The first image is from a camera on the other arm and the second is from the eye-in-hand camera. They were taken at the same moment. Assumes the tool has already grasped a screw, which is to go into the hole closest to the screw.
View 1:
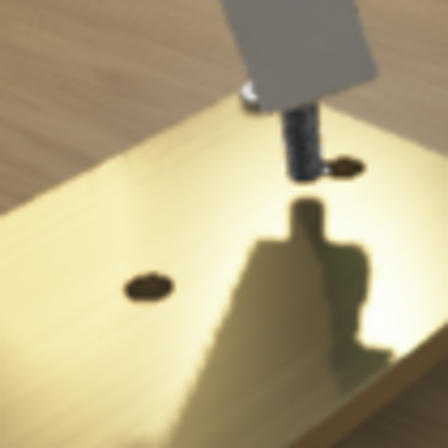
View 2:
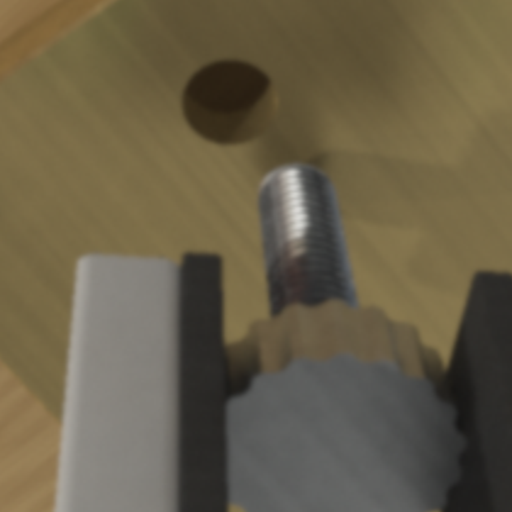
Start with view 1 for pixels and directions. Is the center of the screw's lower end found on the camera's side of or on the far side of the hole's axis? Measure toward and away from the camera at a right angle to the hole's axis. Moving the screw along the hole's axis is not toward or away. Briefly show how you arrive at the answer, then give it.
View 1: tip at (306, 175), hole at (343, 168)
View 2: tip at (296, 195), hole at (229, 102)
Let g be the gap along the axis, d the offset away from view 1's camera, and s the offset to the right in view 1
s ≈ -5.5 mm
In view 1 it looks -0.8 mm out along the axis: 0.84 g + 0.53 d + 0.01 s = -0.8
In view 2 it looks 4.3 mm across the axis (right is positive): -0.97 d + 0.25 s = 4.3
Solving: g = 2.8 mm, d = -5.9 mm
So: Camera's side
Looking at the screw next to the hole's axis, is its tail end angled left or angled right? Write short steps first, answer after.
Tip at (306, 175)
10 mm back along its center line: (299, 116)
If it were straight, that would be at (302, 116)
The difference has a component of 2.9 px left
At about 7.05 px/mm, that's 2.9 / 7.05 = 0.4 mm
Its tail end leans asin(0.4 / 10) = 2° that way, so its tip points right
So: Left
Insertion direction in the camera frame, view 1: [0.09, 0.94, 0.34]
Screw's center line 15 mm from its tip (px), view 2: (316, 323)
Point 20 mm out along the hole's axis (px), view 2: (243, 249)
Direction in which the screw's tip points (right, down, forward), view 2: [0.07, -0.40, 0.91]
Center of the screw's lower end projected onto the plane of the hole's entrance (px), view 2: (293, 176)
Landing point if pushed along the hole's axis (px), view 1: (307, 192)
